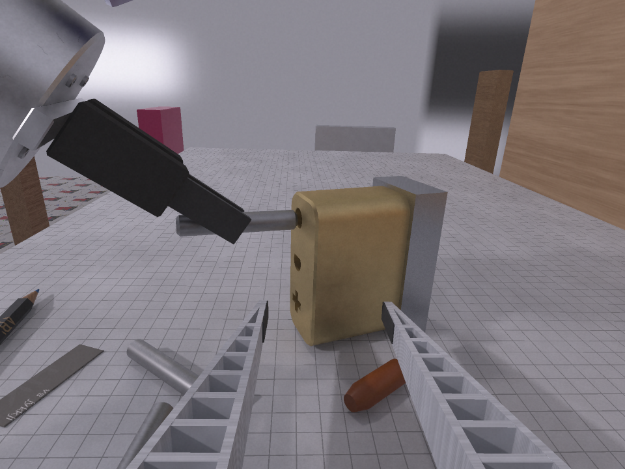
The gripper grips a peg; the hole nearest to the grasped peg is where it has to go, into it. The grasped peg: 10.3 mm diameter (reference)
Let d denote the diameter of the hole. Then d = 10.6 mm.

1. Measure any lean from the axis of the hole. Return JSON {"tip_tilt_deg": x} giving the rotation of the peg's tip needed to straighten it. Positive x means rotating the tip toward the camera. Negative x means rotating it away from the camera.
{"tip_tilt_deg": -3}
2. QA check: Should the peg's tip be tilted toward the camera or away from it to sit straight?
The tip should be tilted 3° away from the camera.
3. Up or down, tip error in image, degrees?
Down 2°
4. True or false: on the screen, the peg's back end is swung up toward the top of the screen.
True
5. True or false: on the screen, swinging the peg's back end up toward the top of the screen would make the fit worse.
True
